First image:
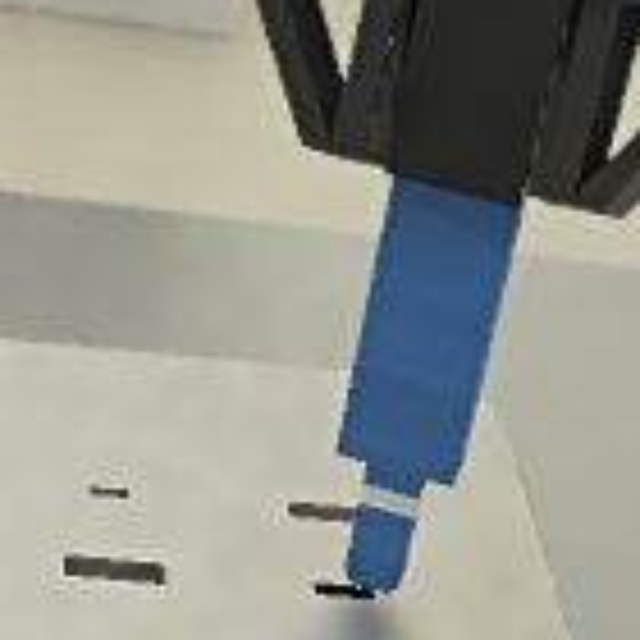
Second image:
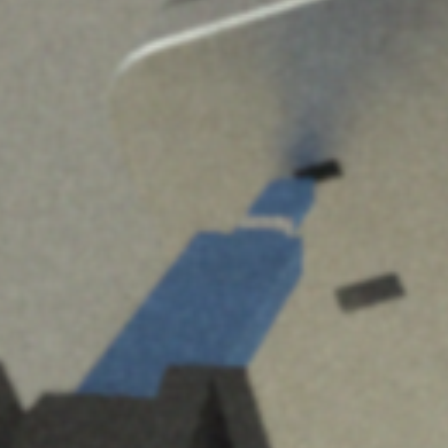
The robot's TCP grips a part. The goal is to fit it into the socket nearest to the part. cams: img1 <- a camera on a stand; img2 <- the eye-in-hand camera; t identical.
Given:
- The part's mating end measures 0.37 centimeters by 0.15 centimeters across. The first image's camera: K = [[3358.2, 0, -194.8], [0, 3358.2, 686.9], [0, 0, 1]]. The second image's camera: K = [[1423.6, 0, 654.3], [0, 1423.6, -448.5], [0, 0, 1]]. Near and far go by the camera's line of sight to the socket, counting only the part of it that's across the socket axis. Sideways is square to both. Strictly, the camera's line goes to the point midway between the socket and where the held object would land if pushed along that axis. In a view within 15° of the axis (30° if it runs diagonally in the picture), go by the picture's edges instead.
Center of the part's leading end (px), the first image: (371,583)
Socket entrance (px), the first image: (344,591)
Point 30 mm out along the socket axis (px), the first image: (425,152)
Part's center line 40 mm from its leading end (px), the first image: (495,28)
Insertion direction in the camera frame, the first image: [-0.08, 0.86, 0.50]
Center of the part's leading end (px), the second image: (295,185)
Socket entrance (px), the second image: (318,173)
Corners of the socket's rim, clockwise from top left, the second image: (290,171), (337,156), (345,175), (298,189)
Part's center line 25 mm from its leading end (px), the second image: (159,385)
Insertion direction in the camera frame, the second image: [0.02, -0.19, 0.98]
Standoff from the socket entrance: 1 mm
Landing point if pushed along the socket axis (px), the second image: (298,179)
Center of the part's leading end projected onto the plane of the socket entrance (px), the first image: (369,593)
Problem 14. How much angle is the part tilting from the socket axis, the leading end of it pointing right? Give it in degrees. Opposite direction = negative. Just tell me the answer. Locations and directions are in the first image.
-1
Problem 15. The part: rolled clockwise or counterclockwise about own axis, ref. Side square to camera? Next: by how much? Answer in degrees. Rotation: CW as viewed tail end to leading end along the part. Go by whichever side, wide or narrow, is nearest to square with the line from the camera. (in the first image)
Hard to tell from this view: somewhere between 29 deg clockwise and 8 deg counterclockwise. A closer look or another angle would help.
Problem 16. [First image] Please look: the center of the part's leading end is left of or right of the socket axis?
Right
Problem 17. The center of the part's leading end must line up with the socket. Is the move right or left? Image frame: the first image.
Left
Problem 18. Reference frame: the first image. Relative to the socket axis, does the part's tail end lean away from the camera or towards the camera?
Towards
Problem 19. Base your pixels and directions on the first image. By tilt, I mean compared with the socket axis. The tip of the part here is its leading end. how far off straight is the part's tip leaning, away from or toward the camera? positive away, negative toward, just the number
+10°
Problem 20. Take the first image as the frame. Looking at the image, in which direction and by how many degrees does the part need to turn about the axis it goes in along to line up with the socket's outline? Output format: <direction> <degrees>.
counterclockwise 19
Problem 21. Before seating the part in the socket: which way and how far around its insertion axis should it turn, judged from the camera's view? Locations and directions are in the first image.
counterclockwise 19°
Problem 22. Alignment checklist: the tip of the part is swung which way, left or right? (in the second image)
right
